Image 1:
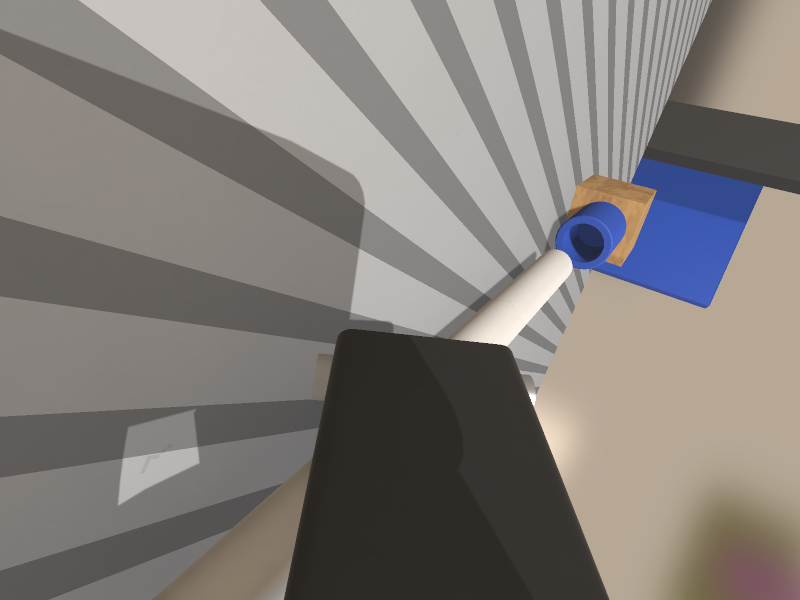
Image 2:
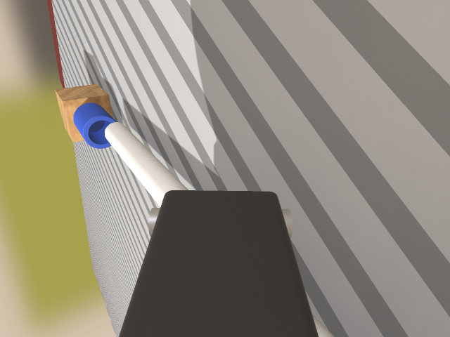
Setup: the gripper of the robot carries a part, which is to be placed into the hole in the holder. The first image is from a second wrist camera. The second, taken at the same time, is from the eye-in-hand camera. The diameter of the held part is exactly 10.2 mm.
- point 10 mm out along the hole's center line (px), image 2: x=107, y=139
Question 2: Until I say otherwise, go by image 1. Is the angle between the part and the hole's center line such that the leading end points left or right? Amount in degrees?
0°
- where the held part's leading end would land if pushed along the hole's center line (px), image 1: x=568, y=252
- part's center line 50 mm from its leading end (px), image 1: x=488, y=332
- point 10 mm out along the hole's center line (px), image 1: x=574, y=252
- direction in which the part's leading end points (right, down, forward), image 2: [-0.56, -0.42, 0.71]
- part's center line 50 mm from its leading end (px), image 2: x=159, y=182
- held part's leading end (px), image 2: x=116, y=132
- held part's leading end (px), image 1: x=555, y=265
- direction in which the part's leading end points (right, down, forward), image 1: [0.55, -0.36, 0.76]
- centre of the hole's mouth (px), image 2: x=102, y=132
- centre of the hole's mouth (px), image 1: x=582, y=243
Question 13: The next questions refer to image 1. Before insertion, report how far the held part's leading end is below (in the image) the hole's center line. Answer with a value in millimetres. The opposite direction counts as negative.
3.8
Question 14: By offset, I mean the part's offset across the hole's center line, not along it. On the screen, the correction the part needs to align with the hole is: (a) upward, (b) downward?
(a) upward
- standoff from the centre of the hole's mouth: 14.1 mm
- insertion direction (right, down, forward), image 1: [0.55, -0.36, 0.76]
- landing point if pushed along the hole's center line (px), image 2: x=107, y=123
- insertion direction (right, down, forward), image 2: [-0.56, -0.42, 0.71]
